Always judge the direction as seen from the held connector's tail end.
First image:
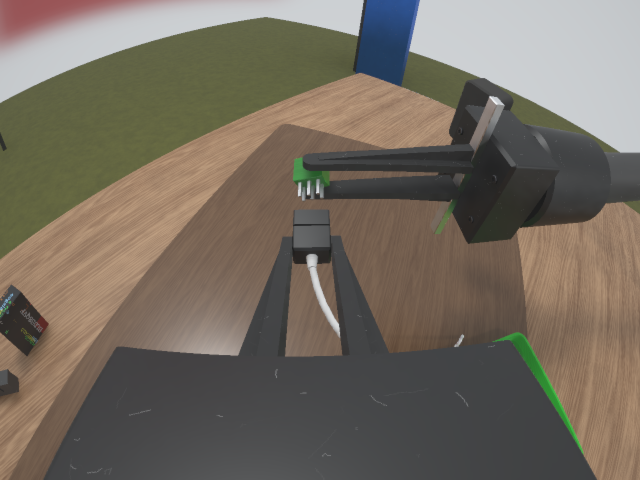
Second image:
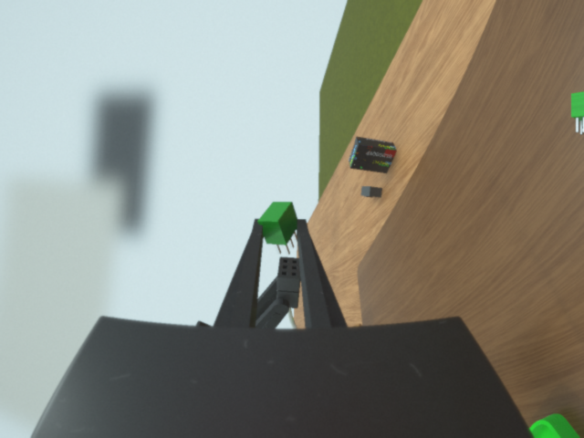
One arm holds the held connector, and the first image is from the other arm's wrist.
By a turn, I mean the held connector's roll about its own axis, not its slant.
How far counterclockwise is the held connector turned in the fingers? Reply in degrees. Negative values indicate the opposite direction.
-26
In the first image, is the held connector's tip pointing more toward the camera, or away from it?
Toward
